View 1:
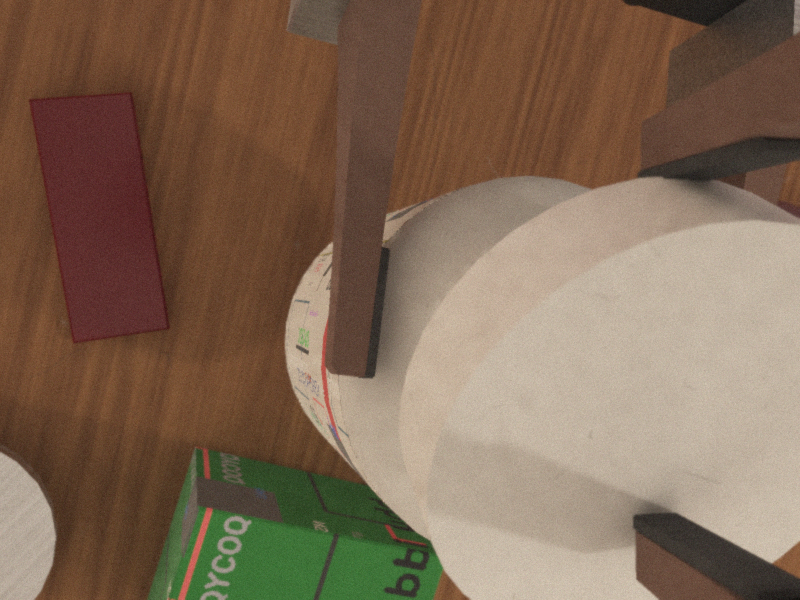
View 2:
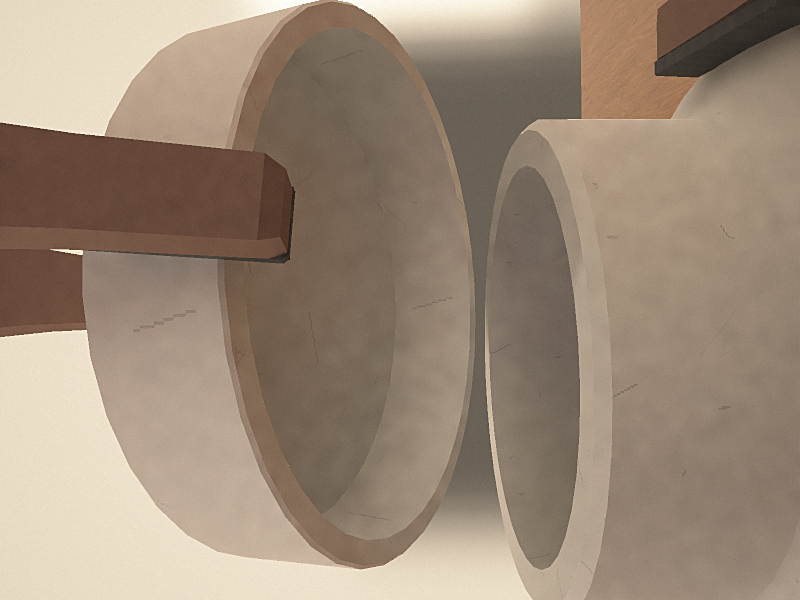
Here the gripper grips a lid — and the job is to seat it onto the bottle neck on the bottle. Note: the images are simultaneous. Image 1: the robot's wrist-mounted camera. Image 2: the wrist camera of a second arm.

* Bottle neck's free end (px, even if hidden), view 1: (613, 390)
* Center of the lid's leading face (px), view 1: (616, 389)
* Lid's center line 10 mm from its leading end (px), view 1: (663, 446)
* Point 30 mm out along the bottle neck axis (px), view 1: (795, 435)
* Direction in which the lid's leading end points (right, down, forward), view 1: [-0.22, -0.47, 0.85]
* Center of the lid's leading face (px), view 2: (390, 283)
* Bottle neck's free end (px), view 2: (522, 363)
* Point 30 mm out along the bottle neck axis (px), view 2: (203, 369)
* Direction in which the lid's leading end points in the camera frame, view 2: [0.91, -0.06, -0.41]
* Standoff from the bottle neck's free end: 12 mm
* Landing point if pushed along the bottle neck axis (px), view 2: (523, 281)
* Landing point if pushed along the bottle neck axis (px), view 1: (561, 376)
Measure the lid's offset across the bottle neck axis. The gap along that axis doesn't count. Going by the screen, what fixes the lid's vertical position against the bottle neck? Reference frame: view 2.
Bring it lower
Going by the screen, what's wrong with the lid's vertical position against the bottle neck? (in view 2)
It's high
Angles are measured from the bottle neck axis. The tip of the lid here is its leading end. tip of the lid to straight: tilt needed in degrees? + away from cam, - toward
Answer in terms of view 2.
+26.9°
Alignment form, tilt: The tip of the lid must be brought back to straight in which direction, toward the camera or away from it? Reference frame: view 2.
The tip must be brought back 26.9° away from the camera.
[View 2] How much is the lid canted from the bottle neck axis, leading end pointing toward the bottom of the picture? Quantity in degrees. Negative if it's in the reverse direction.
-1.5
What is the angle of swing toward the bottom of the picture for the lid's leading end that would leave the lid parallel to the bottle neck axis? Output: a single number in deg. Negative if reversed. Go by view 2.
1.5
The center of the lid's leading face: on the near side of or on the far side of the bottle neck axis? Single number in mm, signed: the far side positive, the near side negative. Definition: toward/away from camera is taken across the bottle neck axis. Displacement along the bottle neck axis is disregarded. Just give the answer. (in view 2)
-1
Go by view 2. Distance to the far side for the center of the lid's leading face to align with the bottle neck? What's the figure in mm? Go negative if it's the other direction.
1
